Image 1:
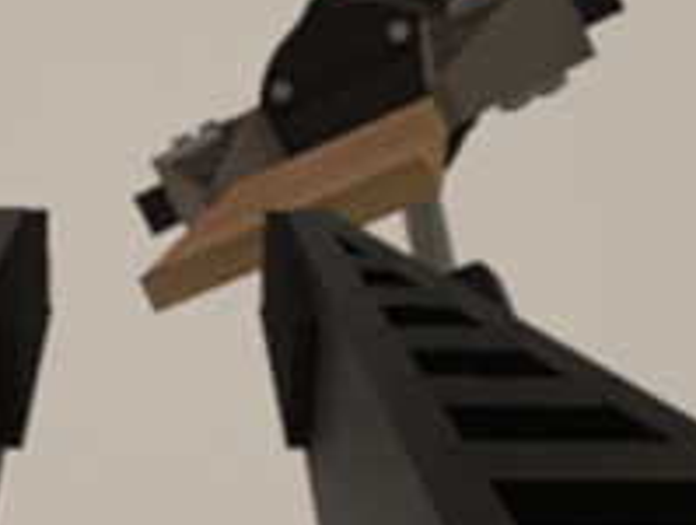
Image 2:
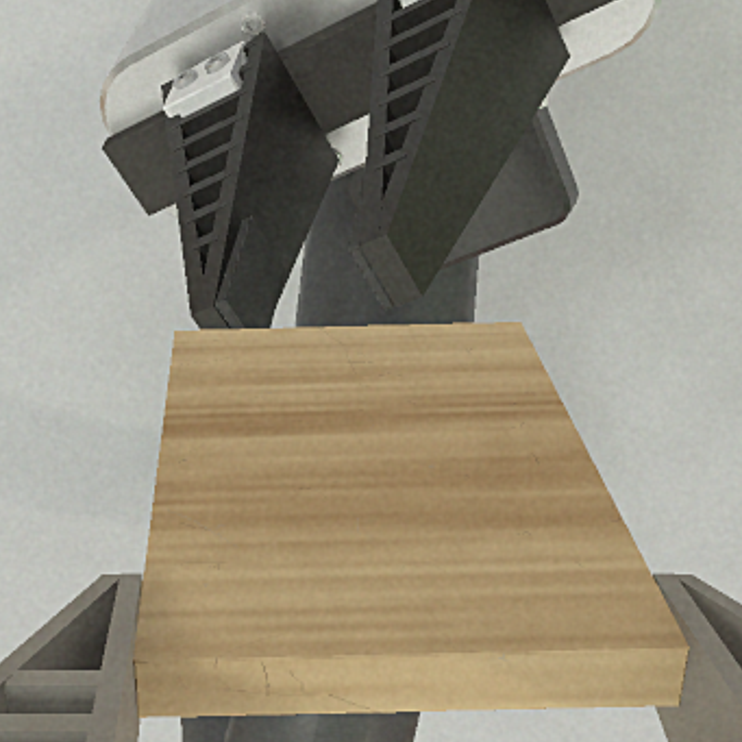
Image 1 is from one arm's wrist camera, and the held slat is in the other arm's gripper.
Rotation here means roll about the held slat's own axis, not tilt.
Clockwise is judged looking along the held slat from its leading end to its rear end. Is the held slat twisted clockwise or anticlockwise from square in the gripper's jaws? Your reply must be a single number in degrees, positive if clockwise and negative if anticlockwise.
2
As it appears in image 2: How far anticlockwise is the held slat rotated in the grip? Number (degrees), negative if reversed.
2
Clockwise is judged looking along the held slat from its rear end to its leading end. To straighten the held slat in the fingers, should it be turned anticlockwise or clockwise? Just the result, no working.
Clockwise
